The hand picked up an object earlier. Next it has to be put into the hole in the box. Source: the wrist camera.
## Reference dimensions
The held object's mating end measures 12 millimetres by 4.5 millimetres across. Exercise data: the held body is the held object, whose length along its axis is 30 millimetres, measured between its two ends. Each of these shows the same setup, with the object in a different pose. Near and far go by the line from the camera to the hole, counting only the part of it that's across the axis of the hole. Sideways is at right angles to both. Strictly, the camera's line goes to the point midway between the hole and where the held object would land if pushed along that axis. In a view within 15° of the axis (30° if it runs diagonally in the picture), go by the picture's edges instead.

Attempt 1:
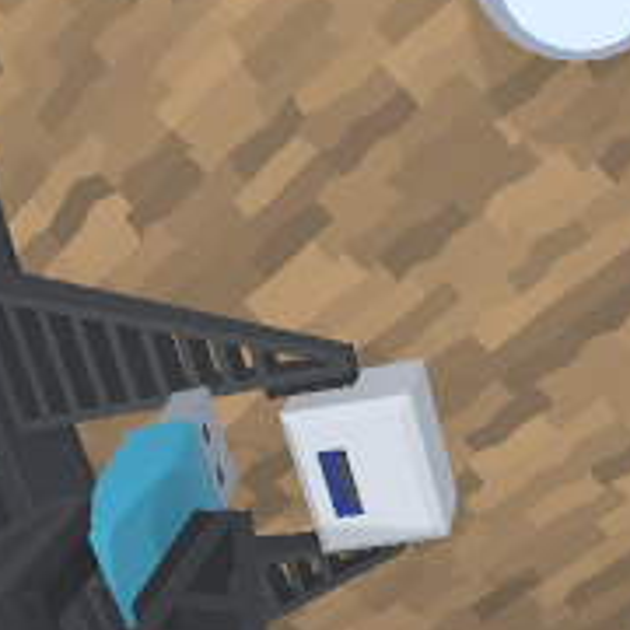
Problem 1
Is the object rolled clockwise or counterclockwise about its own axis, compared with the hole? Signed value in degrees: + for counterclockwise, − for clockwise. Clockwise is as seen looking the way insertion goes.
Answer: -1

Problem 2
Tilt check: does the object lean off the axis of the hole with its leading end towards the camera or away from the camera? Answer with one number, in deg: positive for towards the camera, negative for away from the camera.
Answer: -4

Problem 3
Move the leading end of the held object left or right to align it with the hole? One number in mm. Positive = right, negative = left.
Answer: 19

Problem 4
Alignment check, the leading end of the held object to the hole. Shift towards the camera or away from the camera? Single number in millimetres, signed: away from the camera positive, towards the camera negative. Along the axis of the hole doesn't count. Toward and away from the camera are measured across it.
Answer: 25

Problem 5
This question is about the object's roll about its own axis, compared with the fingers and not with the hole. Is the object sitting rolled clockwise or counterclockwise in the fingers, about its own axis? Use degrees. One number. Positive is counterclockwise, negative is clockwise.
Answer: 11

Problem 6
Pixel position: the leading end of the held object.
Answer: (205, 436)

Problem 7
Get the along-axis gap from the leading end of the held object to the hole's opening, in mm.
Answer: 46

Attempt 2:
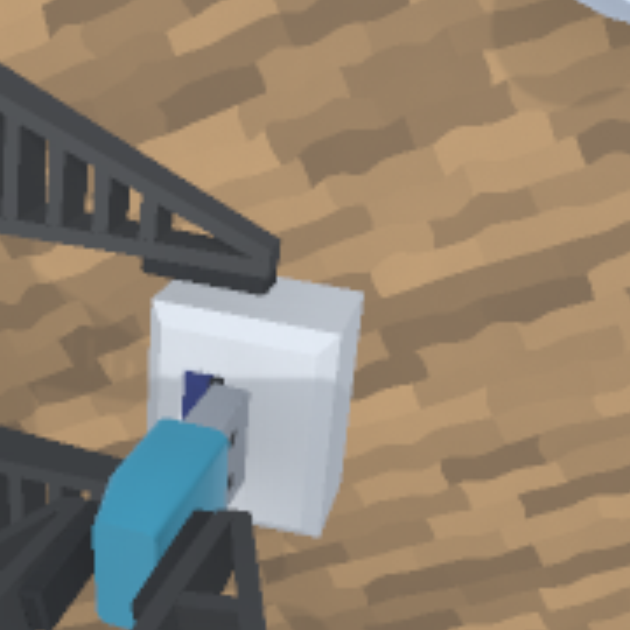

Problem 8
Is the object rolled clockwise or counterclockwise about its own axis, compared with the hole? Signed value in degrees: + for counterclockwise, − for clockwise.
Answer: 0

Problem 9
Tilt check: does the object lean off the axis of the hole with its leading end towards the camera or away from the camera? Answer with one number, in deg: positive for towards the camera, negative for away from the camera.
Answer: 2

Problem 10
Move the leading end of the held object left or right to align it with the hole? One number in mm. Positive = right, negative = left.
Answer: -3

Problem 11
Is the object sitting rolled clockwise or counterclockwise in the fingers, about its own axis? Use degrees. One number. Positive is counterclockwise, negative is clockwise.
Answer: -10

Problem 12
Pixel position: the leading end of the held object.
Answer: (229, 432)

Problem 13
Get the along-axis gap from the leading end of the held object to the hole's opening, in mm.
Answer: 0

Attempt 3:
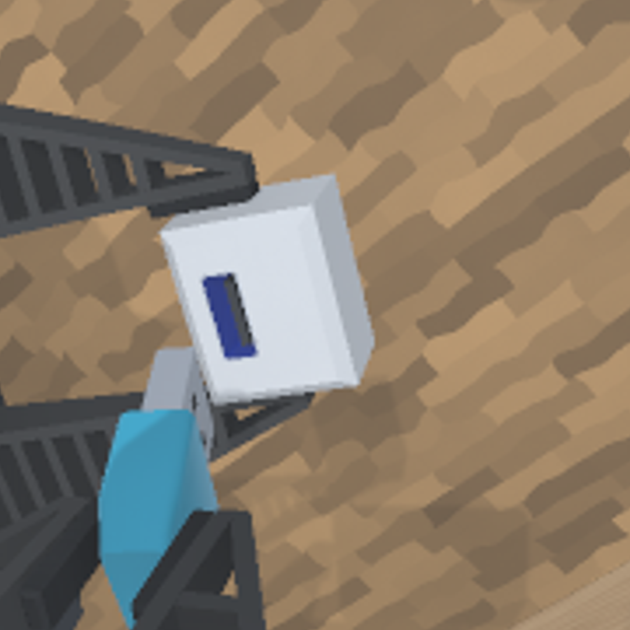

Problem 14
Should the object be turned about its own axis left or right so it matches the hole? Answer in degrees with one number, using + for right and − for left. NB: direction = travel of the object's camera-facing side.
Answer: -9

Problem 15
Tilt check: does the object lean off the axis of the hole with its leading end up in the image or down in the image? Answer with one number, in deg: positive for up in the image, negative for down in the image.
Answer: 11

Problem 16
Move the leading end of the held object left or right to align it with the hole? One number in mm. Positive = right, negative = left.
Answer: -3

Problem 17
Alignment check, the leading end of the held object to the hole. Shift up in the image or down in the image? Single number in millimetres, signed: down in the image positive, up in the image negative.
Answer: 3

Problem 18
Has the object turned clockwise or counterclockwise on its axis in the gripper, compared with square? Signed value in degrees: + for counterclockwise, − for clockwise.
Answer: -1

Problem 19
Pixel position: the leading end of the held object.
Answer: (186, 389)

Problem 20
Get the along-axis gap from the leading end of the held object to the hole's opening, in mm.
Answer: 27

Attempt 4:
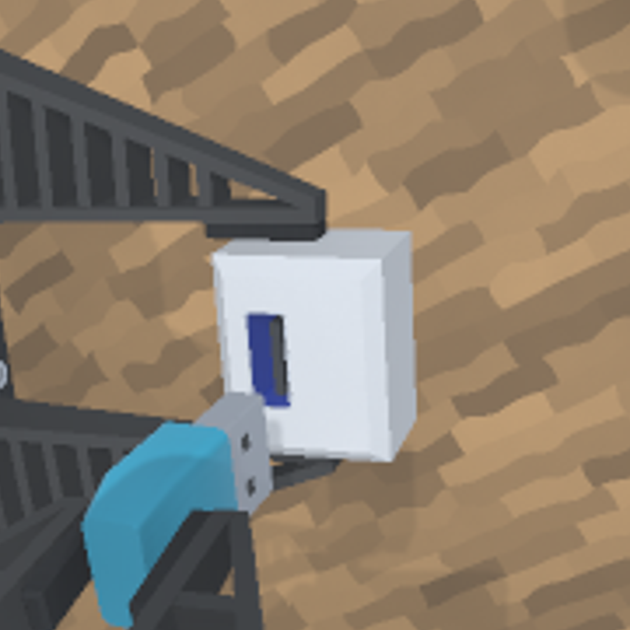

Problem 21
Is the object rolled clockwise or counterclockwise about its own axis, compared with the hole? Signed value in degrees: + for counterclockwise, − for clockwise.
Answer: 0

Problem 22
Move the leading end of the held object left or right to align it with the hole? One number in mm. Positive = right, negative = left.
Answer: -5

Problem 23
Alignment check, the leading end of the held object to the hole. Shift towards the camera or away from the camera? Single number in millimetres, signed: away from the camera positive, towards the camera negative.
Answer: -1

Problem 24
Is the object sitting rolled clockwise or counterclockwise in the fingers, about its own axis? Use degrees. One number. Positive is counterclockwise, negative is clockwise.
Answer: 0

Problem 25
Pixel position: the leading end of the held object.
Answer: (251, 440)

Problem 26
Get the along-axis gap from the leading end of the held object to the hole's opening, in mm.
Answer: 14

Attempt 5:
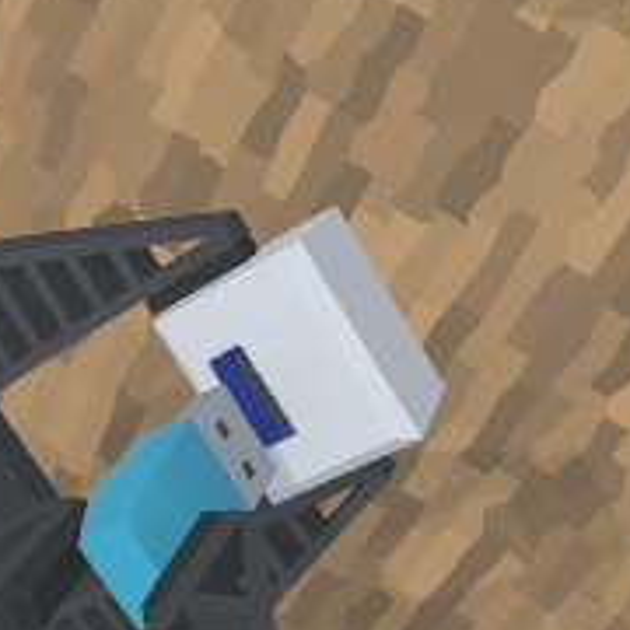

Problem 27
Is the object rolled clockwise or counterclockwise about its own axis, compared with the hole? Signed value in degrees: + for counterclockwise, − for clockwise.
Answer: -2

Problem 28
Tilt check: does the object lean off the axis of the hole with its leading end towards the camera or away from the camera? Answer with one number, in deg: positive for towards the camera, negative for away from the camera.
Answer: -2

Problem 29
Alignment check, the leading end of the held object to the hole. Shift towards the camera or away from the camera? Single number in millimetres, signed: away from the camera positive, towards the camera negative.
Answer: -3

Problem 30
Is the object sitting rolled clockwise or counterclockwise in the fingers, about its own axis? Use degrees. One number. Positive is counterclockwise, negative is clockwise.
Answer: 27

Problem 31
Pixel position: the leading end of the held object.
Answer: (236, 433)

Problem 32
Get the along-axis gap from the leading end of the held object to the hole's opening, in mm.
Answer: 4

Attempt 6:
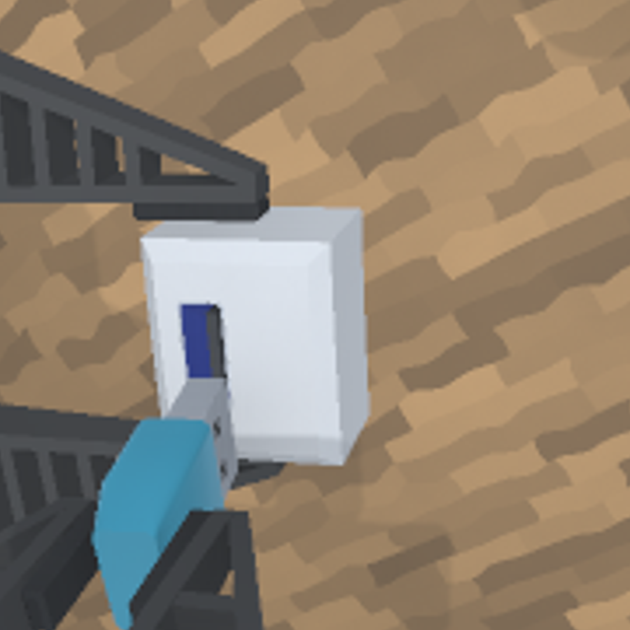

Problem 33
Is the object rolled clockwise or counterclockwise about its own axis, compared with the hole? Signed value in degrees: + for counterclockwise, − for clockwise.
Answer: 1

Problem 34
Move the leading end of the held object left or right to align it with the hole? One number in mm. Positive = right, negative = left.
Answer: -6

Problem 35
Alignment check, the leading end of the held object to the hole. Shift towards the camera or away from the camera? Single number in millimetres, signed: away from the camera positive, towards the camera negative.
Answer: -6

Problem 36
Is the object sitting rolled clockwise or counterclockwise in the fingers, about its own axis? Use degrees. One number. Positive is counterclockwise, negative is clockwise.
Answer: 0

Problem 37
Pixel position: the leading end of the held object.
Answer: (213, 423)

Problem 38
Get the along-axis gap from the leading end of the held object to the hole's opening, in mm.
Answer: 1

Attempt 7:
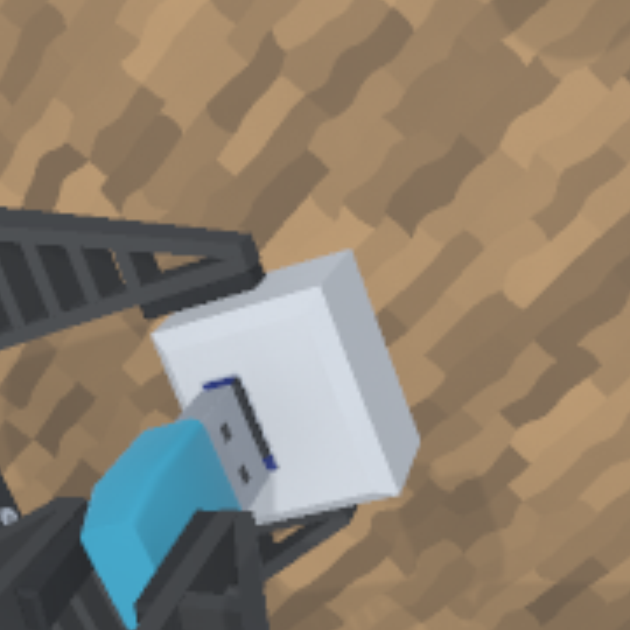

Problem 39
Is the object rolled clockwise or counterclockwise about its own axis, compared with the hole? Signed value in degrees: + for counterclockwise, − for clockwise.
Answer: 0

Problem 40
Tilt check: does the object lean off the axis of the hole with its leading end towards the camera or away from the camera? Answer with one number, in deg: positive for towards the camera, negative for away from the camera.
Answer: 0

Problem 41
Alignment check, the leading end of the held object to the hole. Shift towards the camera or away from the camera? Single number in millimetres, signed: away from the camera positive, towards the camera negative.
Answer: 0

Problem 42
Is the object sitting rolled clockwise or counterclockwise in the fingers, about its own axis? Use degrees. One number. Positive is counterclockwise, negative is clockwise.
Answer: 17

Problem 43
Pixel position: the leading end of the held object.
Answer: (234, 434)

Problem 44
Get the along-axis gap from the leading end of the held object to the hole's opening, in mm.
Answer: 2

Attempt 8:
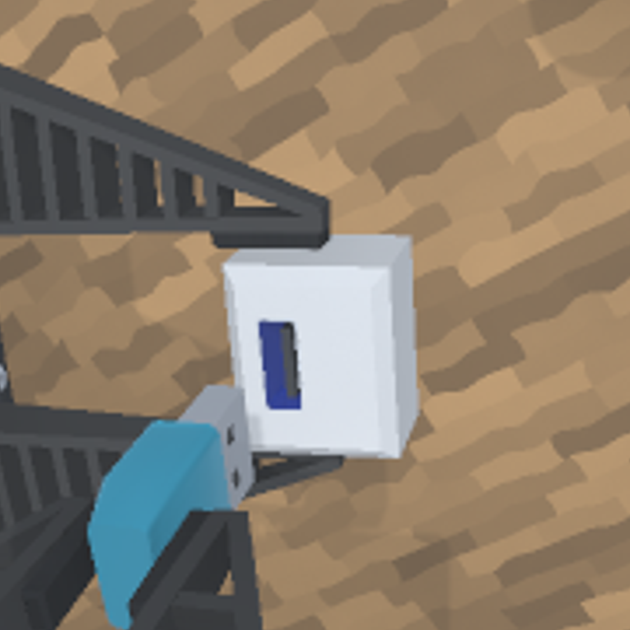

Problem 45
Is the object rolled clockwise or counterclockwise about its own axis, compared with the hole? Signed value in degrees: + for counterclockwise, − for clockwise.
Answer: 0

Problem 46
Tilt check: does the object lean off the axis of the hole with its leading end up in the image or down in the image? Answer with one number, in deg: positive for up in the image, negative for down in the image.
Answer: 0

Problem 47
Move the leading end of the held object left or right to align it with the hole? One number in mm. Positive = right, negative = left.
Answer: 0

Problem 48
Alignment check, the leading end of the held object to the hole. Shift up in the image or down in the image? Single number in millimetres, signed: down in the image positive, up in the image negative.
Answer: 0

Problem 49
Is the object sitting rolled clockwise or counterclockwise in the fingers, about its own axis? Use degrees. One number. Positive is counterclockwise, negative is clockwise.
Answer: 0

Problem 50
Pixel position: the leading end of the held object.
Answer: (231, 432)

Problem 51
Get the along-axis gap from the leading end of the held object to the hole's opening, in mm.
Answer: 19
